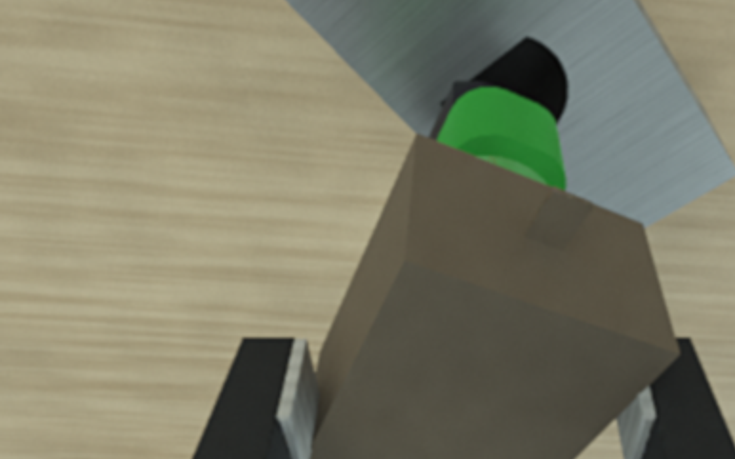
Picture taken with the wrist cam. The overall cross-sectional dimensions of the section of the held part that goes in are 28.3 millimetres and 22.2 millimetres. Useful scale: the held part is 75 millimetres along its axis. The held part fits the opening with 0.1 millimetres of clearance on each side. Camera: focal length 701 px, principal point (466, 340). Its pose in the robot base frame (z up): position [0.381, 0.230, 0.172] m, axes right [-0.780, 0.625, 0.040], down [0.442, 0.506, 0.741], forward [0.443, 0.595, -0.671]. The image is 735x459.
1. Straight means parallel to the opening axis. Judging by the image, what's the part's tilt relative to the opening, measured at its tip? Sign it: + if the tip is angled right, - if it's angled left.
2°
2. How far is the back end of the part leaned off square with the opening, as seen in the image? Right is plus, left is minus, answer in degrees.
-2°
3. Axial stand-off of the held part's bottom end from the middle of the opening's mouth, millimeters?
11 mm
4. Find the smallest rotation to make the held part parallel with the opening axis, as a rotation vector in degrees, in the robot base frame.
[-2, -1, 0]
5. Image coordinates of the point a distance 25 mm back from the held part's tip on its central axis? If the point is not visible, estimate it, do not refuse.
(466, 209)
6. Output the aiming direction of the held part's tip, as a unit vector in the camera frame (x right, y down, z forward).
[0.00, -0.73, 0.69]
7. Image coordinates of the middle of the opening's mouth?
(504, 97)
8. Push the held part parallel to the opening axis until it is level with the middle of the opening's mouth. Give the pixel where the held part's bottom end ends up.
(464, 112)
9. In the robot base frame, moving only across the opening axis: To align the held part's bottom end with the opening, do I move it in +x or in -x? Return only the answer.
-x
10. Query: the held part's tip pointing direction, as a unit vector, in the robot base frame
[-0.02, 0.04, -1.00]
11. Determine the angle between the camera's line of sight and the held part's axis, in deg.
31
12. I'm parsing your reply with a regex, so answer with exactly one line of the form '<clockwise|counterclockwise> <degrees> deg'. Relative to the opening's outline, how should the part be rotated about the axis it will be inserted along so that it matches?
clockwise 27 deg
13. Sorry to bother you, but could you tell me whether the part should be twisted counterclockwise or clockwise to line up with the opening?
Clockwise
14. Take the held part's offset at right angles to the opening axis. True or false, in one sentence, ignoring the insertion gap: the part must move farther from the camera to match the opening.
False, it must not move farther from the camera.
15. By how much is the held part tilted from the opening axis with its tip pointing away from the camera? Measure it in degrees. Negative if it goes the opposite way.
2
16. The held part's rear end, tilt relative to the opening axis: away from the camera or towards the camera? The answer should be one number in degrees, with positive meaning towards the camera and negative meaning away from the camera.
2
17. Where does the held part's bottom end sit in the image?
(466, 140)
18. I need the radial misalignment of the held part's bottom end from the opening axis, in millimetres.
10
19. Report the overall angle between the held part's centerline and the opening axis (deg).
3
